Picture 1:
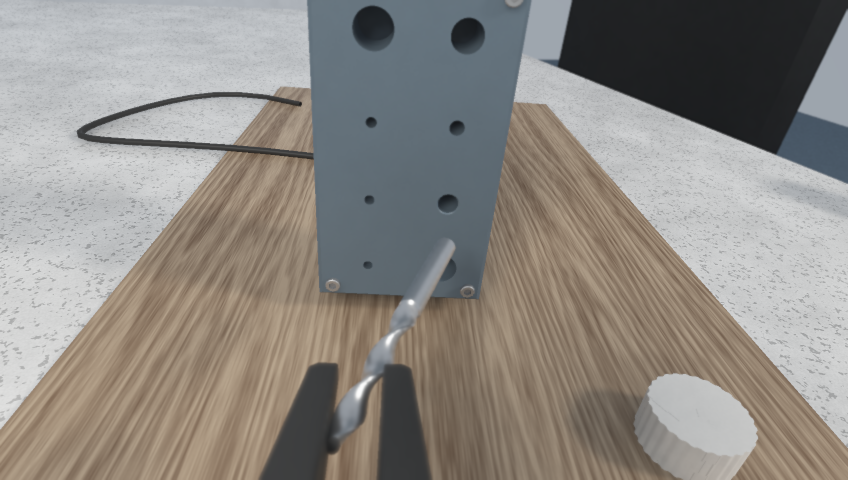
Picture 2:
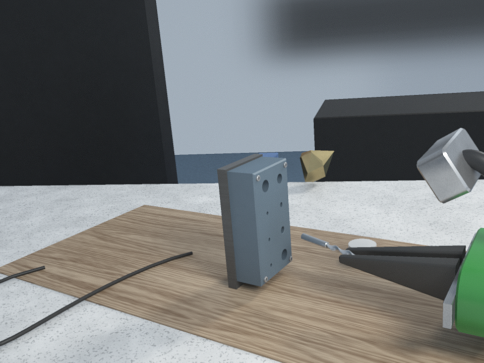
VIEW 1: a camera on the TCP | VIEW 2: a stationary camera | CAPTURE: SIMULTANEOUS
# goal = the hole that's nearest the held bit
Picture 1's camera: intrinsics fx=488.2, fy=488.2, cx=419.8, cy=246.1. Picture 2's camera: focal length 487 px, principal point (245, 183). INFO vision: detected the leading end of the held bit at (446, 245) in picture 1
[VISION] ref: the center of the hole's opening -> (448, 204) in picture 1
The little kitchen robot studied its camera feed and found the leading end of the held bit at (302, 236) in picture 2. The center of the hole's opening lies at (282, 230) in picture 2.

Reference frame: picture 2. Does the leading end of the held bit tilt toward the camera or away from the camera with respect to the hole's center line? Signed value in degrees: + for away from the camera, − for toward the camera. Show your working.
If it were straight, the held bit would be seen about 64° from end-on
It's seen about 47° from end-on
Its tail end leans 64 - 47 = 17° toward the camera, so its leading end points away from the camera
So: 17
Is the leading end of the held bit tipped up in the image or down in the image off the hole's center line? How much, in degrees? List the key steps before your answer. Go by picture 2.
Leading end at (302, 236)
50 mm back along its center line: (341, 250)
If it were straight, that would be at (351, 243)
The difference has a component of 8.4 px down in the image
At about 1.1 px/mm, that's 8.4 / 1.1 = 7.6 mm
Its tail end leans asin(7.6 / 50) = 9° that way, so its leading end points up in the image
So: 9° up
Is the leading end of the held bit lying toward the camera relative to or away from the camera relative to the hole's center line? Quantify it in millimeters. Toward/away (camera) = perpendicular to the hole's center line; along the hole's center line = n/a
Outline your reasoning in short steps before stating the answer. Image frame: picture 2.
Picture 2: leading end at (302, 236), hole at (282, 230)
Picture 1: leading end at (446, 245), hole at (448, 204)
Let g be the gap along the axis, d the offset away from picture 2's camera, and s the offset downward in picture 2
s ≈ 2.9 mm
In picture 2 it looks 20.1 mm out along the axis: 0.88 g + 0.47 d = 20.1
In picture 1 it looks -2.5 mm across the axis (right is positive): 0.78 d - 0.62 s = -2.5
Solving: g = 23.3 mm, d = -0.9 mm
So: 0.9 mm toward
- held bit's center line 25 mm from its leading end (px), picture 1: (419, 291)
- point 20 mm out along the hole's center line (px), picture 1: (452, 234)
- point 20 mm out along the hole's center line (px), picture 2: (300, 232)
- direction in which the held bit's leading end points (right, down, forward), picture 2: [-0.60, -0.18, 0.78]
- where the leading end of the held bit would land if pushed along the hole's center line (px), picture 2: (281, 232)
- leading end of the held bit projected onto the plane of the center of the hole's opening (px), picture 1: (441, 209)
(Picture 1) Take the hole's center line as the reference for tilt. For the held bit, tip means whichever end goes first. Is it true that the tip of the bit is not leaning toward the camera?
Yes
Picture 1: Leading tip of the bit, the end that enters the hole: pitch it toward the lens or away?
Toward the lens
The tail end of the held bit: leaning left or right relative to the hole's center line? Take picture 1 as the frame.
left
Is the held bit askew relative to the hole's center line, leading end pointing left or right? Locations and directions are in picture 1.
right
